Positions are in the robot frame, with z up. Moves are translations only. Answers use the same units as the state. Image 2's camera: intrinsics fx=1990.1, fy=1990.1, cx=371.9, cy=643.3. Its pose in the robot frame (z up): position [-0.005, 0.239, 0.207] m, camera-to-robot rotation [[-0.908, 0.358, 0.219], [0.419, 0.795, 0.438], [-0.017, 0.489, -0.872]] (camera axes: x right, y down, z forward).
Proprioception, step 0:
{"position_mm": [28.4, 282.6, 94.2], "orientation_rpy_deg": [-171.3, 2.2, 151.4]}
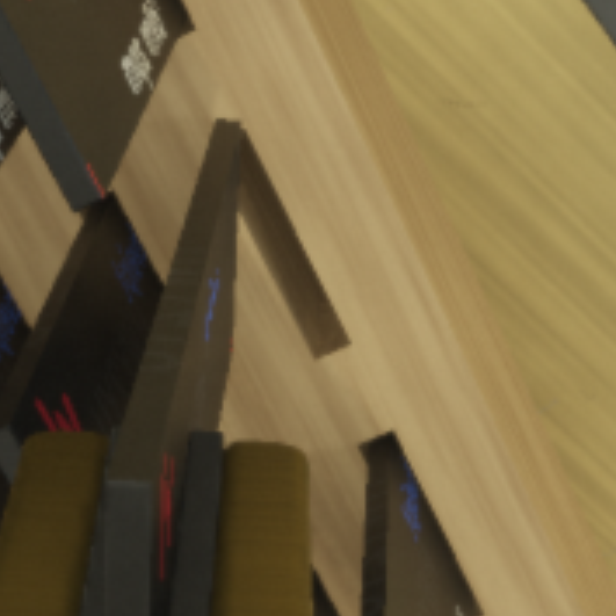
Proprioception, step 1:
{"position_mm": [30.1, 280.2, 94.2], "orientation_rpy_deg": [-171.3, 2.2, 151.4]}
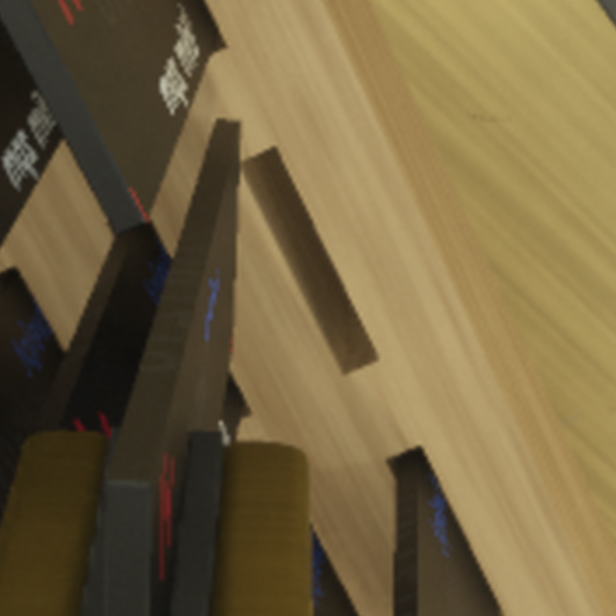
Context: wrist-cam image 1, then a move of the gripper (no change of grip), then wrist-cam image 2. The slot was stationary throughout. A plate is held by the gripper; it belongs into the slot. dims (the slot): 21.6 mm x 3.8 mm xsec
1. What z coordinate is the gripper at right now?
94.2
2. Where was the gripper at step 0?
[28.4, 282.6, 94.2]
